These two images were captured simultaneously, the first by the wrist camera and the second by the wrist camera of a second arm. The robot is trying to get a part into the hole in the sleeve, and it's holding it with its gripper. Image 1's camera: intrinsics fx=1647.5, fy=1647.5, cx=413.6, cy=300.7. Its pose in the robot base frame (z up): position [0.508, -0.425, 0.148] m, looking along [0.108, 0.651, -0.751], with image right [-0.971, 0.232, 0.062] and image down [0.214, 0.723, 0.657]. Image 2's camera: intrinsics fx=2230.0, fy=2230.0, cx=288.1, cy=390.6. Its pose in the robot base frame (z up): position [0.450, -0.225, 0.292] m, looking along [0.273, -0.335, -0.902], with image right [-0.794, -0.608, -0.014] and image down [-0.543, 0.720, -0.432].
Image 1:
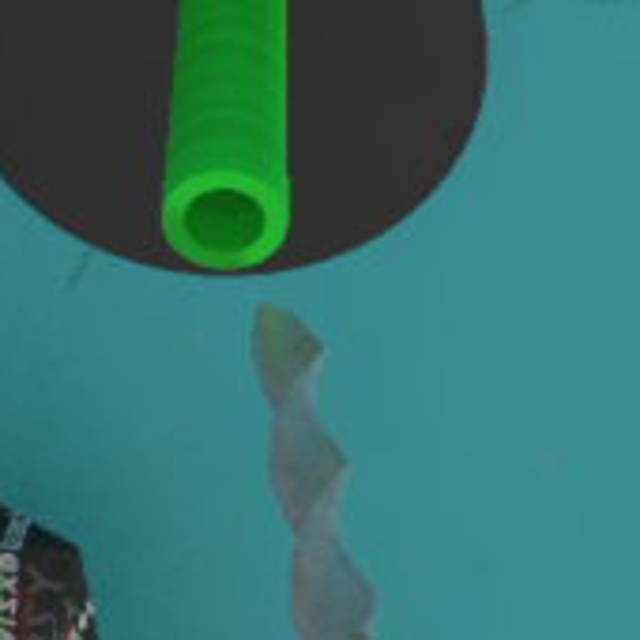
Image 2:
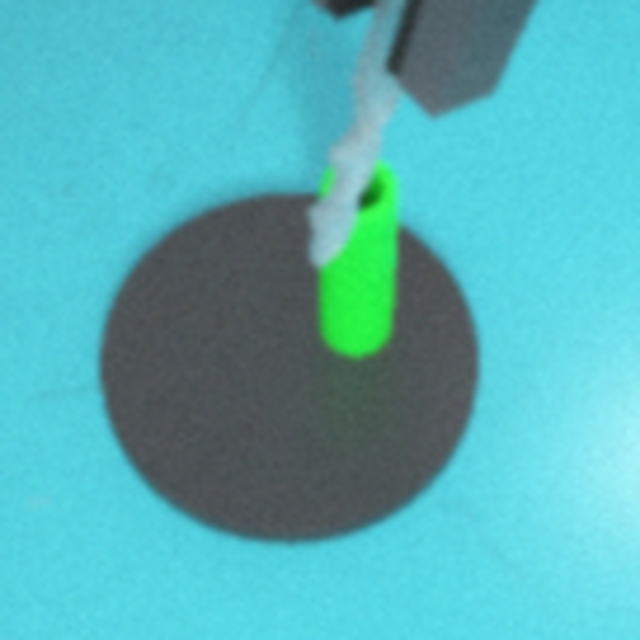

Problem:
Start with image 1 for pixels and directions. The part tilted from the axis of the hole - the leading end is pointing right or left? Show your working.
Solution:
Leading end at (284, 325)
30 mm back along its center line: (327, 565)
If it were straight, that would be at (285, 609)
The difference has a component of 40.1 px right
At about 14.33 px/mm, that's 40.1 / 14.33 = 2.8 mm
Its back end leans asin(2.8 / 30) = 5° that way, so its leading end points left
=> Left

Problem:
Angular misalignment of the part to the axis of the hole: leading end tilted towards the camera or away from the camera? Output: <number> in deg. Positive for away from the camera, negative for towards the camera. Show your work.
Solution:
Leading end at (284, 325)
30 mm back along its center line: (327, 565)
If it were straight, that would be at (285, 609)
The difference has a component of 38.9 px towards the camera
At about 9.17 px/mm, that's 38.9 / 9.17 = 4.2 mm
Its back end leans asin(4.2 / 30) = 8° that way, so its leading end points away from the camera
=> 8

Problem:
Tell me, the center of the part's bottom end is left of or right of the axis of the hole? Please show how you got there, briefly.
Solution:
Leading end at (284, 325), hole at (224, 221)
Gap along the axis ≈ 1.8 mm
Pushed straight in, it lands at (284, 310)
Its miss has a component of 60.9 px right
Scale that way ≈ 12.1 px/mm
Offset = 60.9 / 12.1 = 5.0 mm
=> Right

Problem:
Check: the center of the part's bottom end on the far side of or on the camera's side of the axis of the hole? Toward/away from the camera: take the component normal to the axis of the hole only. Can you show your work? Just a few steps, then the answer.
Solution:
Image 1: leading end at (284, 325), hole at (224, 221)
Image 2: leading end at (321, 246), hole at (359, 188)
Let g be the gap along the axis, d the offset away from image 1's camera, and s the offset to the right in image 1
s ≈ 5.0 mm
In image 1 it looks 8.5 mm out along the axis: 0.62 g + 0.78 d - 0.02 s = 8.5
In image 2 it looks -7.5 mm out along the axis: 0.51 g - 0.52 d - 0.69 s = -7.5
Solving: g = 1.8 mm, d = 9.6 mm
=> Far side

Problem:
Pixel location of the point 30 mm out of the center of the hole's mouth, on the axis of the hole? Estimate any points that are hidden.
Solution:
(213, 497)

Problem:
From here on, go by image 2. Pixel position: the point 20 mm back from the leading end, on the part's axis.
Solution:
(349, 164)

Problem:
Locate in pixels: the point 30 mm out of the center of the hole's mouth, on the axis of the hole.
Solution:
(363, 57)

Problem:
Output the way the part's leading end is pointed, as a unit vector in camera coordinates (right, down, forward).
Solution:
[-0.16, 0.43, 0.89]

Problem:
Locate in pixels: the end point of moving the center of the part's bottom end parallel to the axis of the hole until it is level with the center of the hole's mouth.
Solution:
(321, 253)
